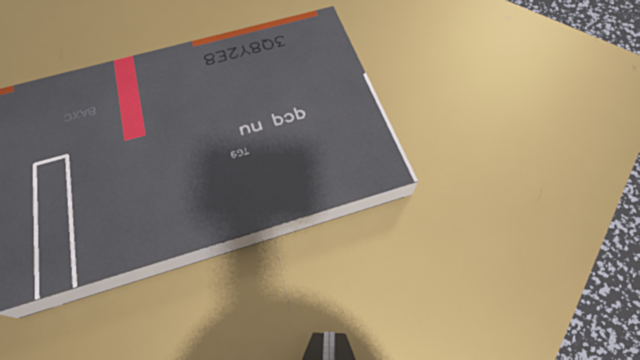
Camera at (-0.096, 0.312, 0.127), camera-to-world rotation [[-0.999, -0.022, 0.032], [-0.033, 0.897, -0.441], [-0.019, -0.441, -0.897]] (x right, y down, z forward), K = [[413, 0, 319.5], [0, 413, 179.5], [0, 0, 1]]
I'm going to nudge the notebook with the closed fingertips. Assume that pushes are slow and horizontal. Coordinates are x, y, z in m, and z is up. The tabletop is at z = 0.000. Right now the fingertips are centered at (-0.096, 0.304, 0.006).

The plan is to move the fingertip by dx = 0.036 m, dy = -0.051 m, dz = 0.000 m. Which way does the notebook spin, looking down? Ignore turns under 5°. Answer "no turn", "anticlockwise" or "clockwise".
no turn

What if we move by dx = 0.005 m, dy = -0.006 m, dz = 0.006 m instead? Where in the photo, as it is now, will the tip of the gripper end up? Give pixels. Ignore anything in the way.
(309, 324)
